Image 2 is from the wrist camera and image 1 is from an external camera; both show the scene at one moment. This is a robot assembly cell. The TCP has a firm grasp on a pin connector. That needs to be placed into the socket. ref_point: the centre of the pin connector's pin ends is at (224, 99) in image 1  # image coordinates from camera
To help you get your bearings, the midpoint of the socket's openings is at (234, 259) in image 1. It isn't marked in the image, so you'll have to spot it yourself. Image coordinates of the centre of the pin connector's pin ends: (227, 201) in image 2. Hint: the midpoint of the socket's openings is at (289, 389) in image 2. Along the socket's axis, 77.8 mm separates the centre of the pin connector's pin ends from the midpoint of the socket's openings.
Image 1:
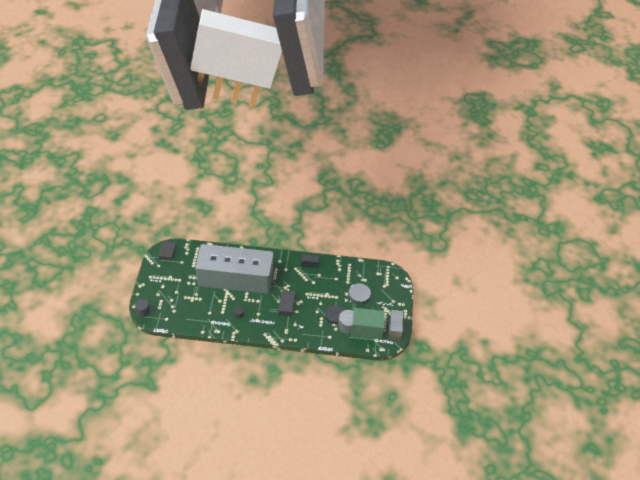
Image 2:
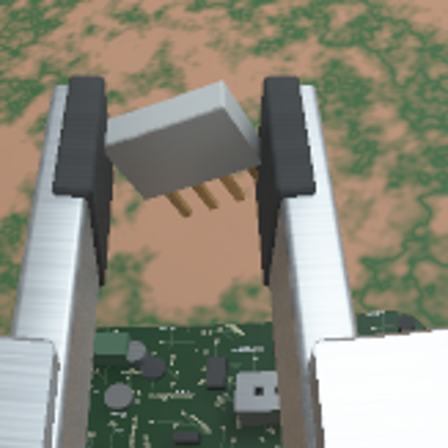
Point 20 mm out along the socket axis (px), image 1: (232, 224)
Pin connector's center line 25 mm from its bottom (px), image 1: (243, 26)
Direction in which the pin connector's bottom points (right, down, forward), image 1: [-0.28, 0.59, 0.76]
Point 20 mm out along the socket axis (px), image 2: (278, 356)
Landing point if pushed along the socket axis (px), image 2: (284, 377)
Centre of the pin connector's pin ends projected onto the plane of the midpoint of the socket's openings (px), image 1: (236, 267)
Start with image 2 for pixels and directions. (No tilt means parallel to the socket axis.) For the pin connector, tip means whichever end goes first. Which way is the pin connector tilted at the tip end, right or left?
Right
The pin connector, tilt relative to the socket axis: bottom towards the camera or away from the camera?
Towards
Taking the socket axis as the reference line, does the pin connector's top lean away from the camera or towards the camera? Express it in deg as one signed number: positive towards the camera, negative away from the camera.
-3
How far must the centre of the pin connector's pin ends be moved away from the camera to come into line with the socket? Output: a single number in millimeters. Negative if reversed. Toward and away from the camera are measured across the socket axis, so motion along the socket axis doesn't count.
-3.6
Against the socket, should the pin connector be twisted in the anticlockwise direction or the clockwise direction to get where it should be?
clockwise
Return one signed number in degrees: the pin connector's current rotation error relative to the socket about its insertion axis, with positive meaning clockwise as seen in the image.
-5
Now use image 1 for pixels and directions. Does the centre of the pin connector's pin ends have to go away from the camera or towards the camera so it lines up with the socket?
Away
